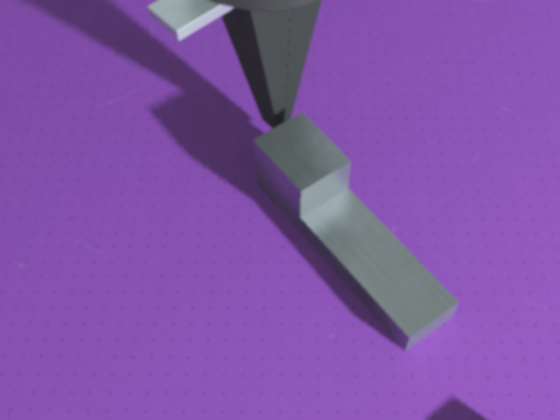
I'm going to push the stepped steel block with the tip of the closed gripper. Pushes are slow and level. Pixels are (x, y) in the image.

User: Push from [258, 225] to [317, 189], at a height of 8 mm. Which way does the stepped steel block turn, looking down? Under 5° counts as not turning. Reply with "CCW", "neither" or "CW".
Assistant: CW
